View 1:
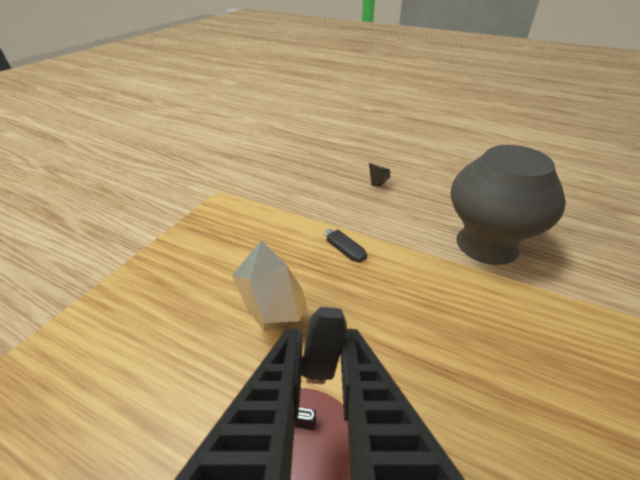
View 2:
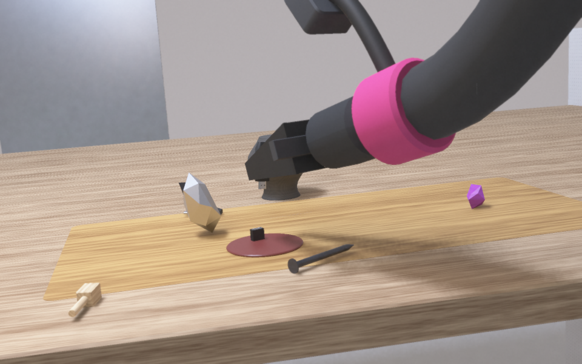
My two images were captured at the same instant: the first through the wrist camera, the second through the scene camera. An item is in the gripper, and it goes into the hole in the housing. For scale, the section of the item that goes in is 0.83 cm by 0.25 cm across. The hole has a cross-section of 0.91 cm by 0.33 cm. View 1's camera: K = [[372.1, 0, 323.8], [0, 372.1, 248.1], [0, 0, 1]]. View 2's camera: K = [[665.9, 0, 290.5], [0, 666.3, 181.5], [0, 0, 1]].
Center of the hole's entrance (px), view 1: [302, 413]
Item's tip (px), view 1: [315, 381]
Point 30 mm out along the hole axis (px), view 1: [299, 381]
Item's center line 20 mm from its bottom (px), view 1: [322, 352]
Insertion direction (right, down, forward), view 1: [0.01, 0.75, 0.66]
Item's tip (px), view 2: [262, 188]
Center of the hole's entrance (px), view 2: [256, 228]
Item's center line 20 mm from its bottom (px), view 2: [262, 166]
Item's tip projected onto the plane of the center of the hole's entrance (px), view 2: [265, 227]
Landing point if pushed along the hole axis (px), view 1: [317, 420]
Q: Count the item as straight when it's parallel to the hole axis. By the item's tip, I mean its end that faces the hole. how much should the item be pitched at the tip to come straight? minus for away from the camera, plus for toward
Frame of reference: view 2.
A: -7°
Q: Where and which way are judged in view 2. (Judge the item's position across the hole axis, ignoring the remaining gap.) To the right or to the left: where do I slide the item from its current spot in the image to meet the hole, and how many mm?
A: To the left, 7.6 mm
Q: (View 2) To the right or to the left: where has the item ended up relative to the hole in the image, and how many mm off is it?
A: To the right, 7.6 mm
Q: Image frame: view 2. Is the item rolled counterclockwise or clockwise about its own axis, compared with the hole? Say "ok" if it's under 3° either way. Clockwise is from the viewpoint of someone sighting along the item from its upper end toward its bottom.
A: Counterclockwise
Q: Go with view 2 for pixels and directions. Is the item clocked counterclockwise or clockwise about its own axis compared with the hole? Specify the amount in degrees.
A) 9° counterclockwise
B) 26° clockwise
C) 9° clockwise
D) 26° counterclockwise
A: A
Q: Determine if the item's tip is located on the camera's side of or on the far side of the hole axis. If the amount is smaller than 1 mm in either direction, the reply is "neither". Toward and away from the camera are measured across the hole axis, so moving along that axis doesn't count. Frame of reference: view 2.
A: Far side
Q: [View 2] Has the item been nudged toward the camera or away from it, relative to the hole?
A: Away from it
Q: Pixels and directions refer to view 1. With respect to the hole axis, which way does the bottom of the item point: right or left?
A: Left
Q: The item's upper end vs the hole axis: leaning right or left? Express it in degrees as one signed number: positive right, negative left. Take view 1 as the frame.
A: +8
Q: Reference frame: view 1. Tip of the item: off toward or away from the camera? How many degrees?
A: Toward, 3°
